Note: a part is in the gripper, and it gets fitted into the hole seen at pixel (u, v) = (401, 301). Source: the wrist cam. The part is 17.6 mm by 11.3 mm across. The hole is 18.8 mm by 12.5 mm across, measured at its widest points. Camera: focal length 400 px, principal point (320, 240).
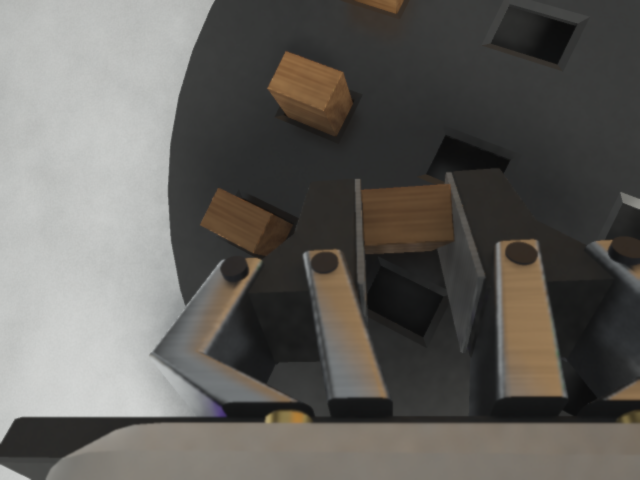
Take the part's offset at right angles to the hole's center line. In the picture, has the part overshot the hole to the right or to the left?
It has overshot to the left.

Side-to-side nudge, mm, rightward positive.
1 mm

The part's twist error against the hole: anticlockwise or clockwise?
The twist error is anticlockwise.

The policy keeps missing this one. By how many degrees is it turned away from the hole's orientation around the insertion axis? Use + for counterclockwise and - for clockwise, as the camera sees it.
29°

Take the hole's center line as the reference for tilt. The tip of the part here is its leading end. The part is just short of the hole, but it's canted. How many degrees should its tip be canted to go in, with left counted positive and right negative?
-6°

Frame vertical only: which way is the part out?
Toward the top

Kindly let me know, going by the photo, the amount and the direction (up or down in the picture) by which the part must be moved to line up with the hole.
Down, 19 mm
